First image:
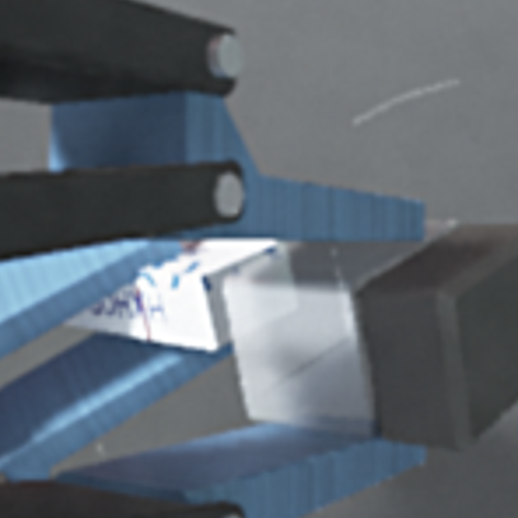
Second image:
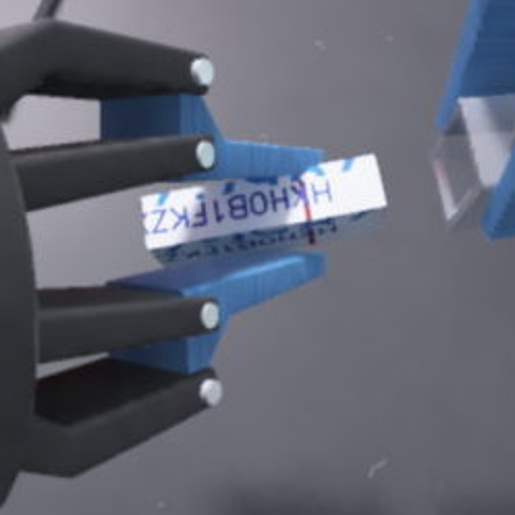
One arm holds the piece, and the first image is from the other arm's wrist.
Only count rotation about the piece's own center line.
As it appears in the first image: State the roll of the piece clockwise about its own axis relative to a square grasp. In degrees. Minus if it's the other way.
24
